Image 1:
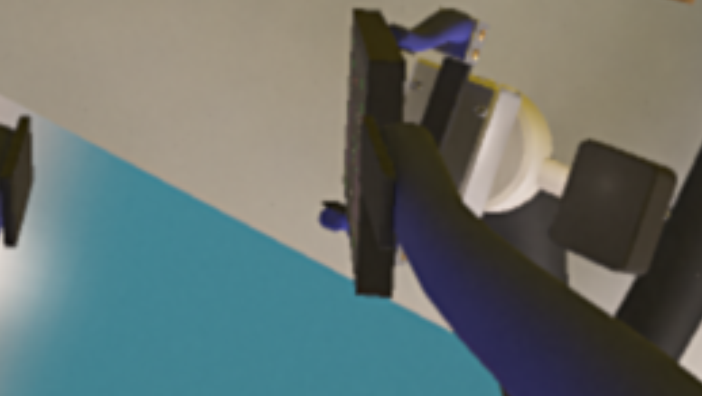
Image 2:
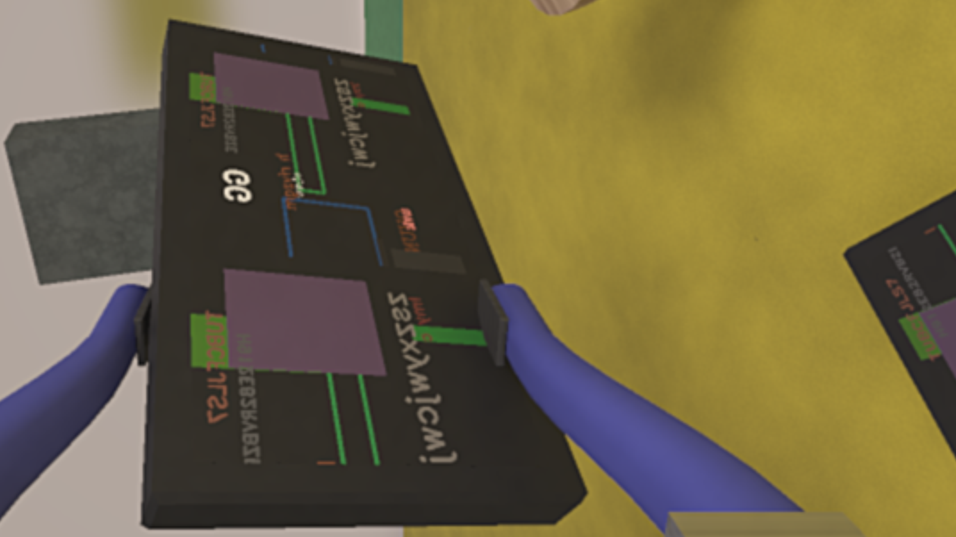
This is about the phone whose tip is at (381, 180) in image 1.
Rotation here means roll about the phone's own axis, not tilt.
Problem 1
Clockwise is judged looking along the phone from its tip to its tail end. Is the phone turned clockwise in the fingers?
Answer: No
